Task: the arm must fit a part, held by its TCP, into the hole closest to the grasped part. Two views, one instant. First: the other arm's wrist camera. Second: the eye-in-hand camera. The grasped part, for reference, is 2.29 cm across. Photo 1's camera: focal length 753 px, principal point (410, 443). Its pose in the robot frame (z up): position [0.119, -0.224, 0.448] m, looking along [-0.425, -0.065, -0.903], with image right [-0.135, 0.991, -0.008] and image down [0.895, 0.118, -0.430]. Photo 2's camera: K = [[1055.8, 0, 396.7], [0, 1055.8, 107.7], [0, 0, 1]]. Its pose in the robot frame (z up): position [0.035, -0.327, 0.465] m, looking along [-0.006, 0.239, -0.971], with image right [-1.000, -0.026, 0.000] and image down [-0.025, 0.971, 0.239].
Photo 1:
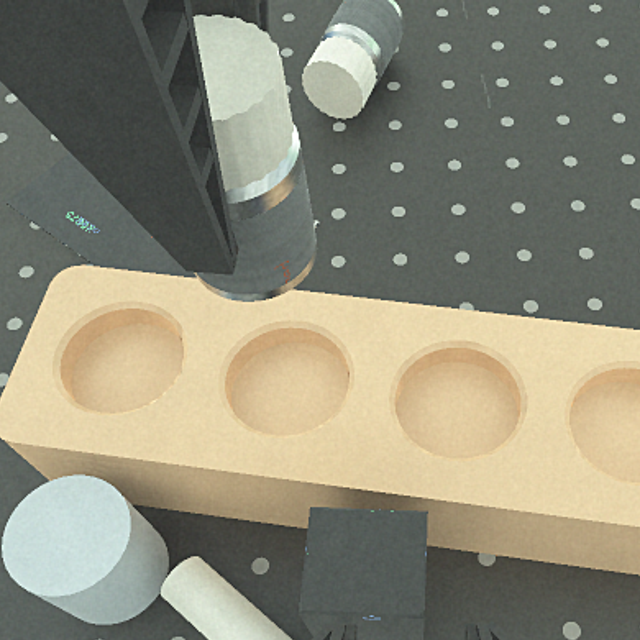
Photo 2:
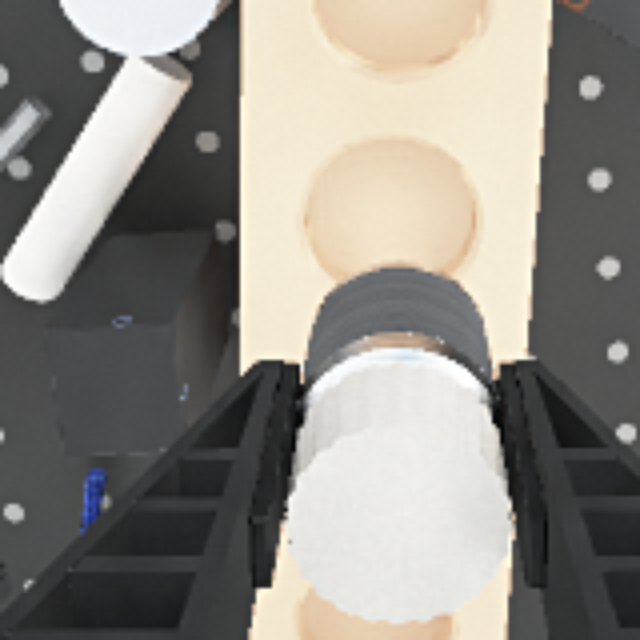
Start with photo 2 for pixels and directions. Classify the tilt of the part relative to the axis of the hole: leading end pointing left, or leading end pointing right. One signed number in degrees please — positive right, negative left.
0

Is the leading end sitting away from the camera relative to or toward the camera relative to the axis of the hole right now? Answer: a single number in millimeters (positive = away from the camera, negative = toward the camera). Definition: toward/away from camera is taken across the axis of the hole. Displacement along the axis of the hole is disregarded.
0.6

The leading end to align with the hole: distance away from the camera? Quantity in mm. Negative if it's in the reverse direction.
-0.6
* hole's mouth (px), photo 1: (286, 377)
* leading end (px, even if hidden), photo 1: (256, 257)
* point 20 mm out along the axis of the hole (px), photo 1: (271, 328)
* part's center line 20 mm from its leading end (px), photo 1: (232, 175)
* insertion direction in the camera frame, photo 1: [0.01, 0.43, 0.90]
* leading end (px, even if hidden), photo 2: (398, 336)
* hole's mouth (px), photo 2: (390, 223)
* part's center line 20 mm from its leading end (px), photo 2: (398, 416)
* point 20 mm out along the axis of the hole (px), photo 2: (389, 269)
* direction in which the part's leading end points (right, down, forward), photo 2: [0.00, -0.24, 0.97]
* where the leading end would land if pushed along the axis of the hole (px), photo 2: (398, 227)
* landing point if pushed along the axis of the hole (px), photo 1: (290, 372)

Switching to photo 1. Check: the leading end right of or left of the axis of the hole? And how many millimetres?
1.1 mm right
